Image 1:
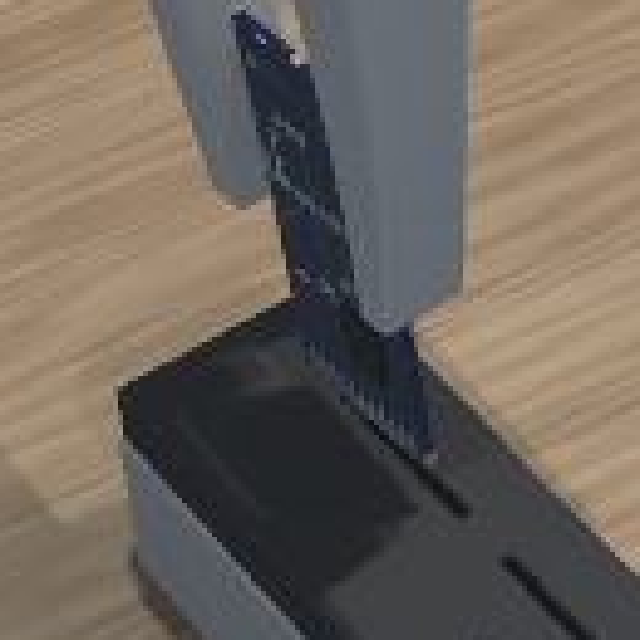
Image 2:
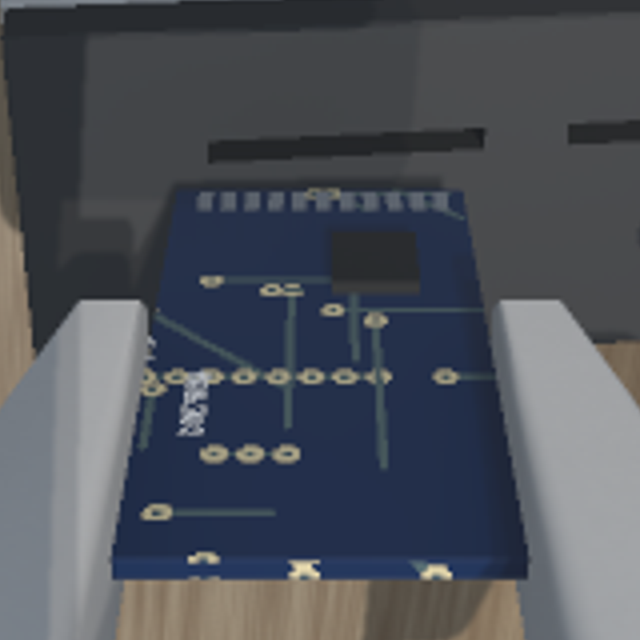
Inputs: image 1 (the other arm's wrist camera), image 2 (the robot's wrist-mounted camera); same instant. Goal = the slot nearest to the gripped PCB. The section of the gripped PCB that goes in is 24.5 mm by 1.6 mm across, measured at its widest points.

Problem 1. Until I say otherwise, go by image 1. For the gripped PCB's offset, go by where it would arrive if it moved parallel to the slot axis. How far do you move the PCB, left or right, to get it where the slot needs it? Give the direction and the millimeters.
3.8 mm right

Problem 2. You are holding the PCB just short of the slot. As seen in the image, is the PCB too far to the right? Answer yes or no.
No

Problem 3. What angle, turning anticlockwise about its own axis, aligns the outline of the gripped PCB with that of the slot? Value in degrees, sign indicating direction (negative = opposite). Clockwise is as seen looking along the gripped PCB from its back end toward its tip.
0

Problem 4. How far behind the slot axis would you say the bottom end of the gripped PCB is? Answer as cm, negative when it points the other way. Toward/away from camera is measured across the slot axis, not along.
0.14

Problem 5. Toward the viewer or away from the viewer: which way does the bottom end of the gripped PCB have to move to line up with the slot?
Toward

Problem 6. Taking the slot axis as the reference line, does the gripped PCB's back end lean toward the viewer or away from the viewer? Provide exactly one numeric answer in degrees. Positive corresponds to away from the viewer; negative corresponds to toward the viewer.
5

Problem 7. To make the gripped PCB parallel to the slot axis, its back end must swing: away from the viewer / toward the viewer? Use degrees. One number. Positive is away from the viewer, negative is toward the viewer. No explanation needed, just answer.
-5
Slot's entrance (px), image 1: [403, 451]
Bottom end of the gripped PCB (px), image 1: [370, 411]
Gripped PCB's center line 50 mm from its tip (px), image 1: [303, 68]
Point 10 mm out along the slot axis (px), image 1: [401, 396]
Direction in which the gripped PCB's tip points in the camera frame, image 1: [0.10, 0.59, 0.80]
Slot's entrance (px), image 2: [347, 145]
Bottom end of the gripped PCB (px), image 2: [319, 197]
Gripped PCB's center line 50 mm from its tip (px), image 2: [319, 563]
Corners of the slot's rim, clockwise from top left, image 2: [207, 141], [485, 127], [484, 149], [208, 163]
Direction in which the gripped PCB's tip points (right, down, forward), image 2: [0.00, -0.52, 0.85]
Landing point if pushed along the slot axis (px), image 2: [311, 171]
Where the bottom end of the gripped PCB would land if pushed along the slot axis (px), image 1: [371, 444]
